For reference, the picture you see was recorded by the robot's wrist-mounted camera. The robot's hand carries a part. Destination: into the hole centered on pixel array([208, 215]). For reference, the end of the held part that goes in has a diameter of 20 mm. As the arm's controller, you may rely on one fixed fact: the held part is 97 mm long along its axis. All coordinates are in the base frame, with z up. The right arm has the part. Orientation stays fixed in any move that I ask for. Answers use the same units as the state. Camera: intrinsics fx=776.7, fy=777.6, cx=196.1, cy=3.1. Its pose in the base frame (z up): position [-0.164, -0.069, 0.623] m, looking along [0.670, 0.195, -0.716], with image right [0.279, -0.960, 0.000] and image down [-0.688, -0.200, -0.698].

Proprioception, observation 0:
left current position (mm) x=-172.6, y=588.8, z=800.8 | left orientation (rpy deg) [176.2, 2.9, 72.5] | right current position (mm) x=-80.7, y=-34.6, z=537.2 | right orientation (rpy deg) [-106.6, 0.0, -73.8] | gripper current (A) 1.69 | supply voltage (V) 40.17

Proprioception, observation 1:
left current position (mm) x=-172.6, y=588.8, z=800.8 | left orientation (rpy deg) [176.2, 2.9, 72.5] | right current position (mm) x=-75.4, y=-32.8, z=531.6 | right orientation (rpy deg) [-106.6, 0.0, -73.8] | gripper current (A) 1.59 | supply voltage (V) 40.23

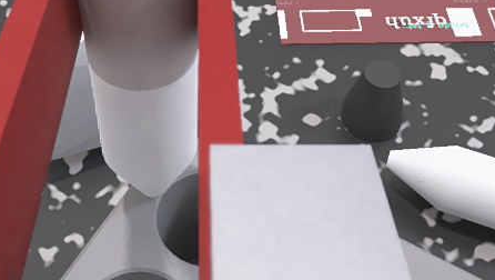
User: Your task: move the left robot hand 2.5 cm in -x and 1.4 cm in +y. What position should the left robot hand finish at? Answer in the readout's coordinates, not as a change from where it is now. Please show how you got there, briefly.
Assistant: Now at x=-172.6, y=588.8, z=800.8
Move by x=-25.0, y=14.0, z=0.0
x: -172.6 - 25.0 = -197.6
y: 588.8 + 14.0 = 602.8
z: 800.8 + 0.0 = 800.8
So: x=-197.6, y=602.8, z=800.8

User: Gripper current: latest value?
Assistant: 1.59 A

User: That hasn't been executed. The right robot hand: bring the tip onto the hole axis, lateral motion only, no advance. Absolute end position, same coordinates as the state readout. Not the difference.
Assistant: x=-77.7, y=-46.3, z=531.6
